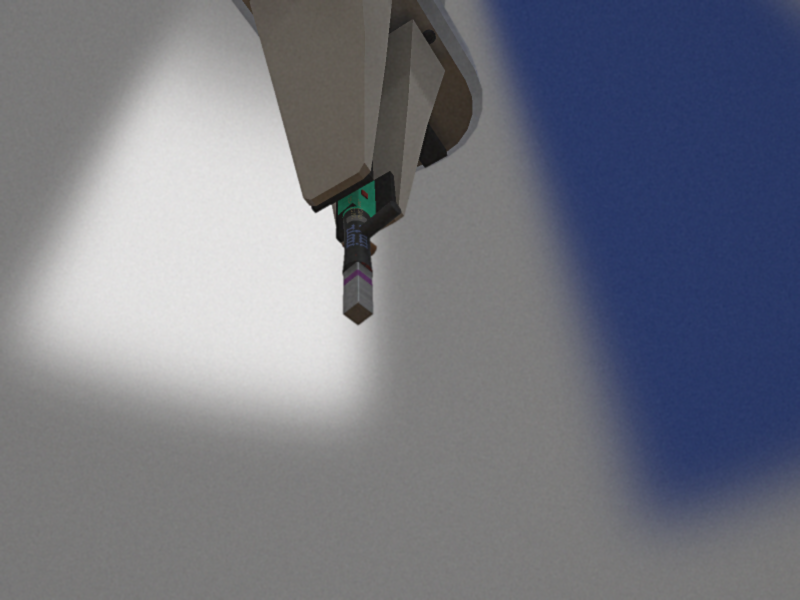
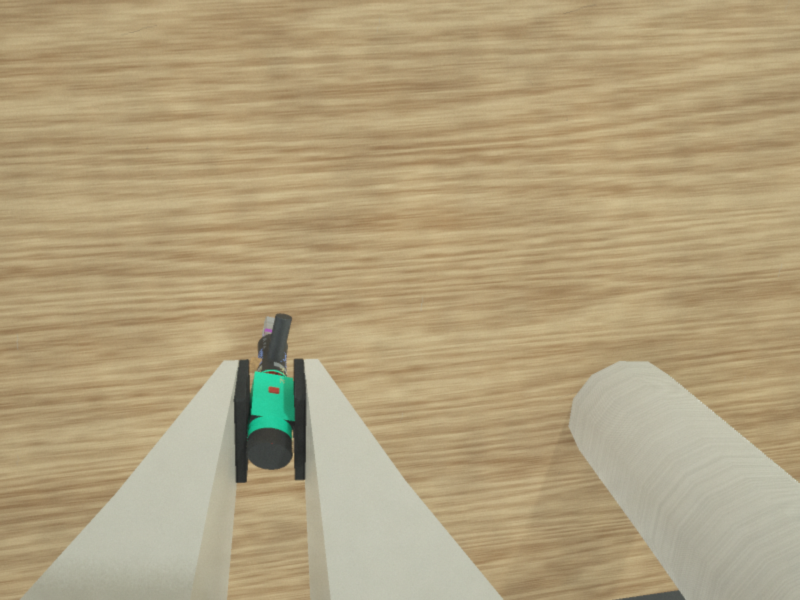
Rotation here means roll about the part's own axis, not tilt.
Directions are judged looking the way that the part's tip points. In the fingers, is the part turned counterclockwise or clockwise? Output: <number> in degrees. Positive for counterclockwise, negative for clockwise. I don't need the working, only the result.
-12

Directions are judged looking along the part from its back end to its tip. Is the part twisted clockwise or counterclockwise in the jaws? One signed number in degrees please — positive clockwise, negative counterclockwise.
12

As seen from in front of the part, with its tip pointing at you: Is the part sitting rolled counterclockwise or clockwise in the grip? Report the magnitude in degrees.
counterclockwise, 12 degrees

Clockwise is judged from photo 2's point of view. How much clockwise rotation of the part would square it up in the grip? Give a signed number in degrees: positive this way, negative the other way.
-12
